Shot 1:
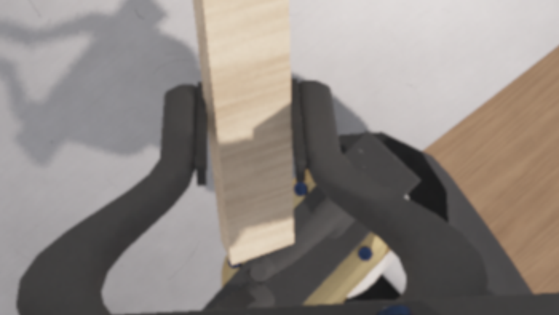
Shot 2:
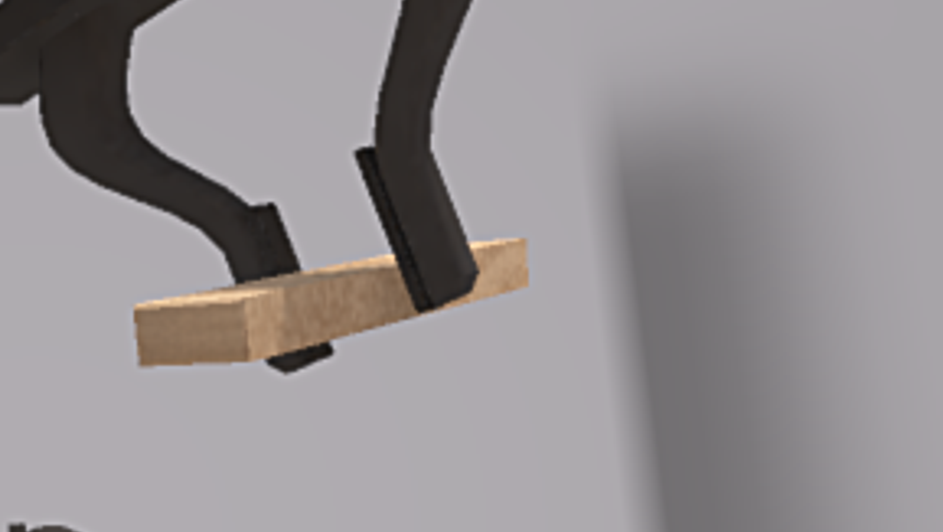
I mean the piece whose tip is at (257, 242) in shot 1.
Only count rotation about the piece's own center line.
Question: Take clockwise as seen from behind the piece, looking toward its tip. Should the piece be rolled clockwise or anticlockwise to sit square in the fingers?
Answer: Clockwise
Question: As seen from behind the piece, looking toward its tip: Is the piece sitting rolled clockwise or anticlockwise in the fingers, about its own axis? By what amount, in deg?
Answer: Anticlockwise, 19°
